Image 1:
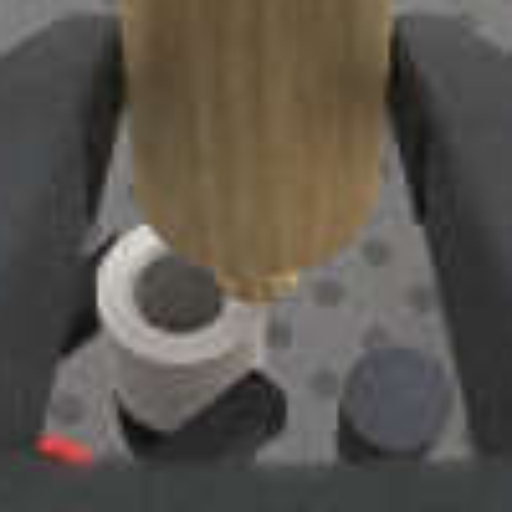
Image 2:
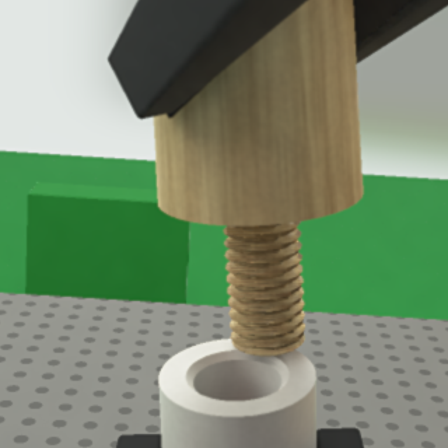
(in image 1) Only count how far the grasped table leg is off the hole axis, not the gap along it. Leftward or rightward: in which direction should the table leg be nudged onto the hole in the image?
Leftward
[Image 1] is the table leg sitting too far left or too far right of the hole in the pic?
too far right
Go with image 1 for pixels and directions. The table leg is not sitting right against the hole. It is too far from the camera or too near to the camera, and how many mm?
Too far from the camera, by 2.0 mm.
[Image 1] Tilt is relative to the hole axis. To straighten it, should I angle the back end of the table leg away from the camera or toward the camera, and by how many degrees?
Toward the camera, 2 degrees
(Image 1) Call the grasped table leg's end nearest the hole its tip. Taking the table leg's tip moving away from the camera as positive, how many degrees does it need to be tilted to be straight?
2°
